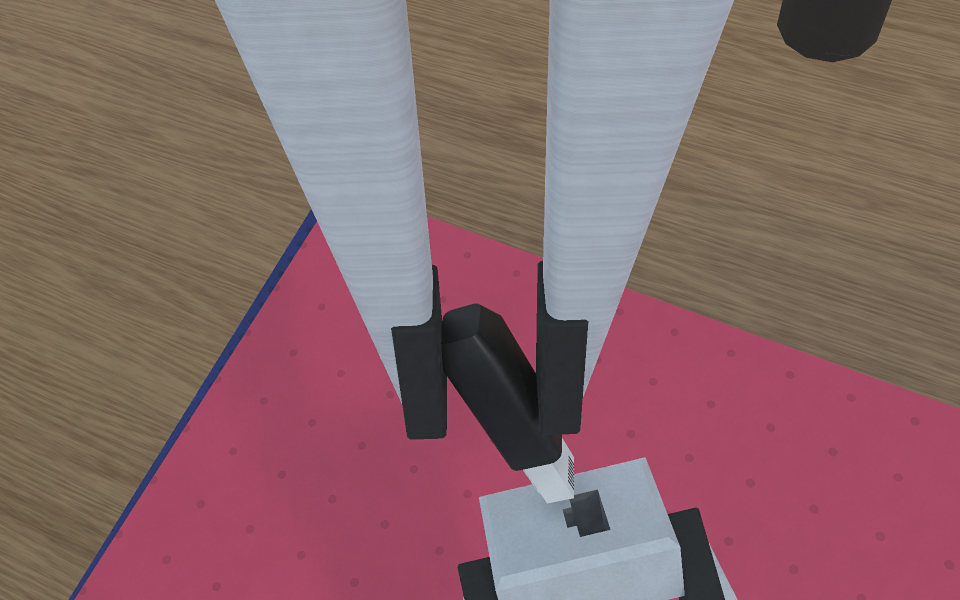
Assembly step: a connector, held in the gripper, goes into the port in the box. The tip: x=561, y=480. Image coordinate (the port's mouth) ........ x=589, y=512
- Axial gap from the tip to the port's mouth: 4.2 mm
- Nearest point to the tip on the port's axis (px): x=586, y=501
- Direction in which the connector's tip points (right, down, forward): [0.42, 0.68, 0.60]
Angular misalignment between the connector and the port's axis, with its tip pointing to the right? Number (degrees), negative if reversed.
14
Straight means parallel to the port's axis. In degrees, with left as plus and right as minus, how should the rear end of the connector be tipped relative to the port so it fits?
-14°
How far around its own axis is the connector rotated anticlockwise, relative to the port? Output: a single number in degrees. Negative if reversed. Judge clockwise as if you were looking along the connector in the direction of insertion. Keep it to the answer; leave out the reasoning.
-14
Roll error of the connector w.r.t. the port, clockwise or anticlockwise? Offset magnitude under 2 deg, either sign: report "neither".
Clockwise
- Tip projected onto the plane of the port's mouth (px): x=563, y=492
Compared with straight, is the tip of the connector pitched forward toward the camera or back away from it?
The tip is pitched back away from the camera.
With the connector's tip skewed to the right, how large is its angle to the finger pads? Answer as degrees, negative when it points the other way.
23
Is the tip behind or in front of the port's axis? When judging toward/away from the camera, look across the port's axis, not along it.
Behind
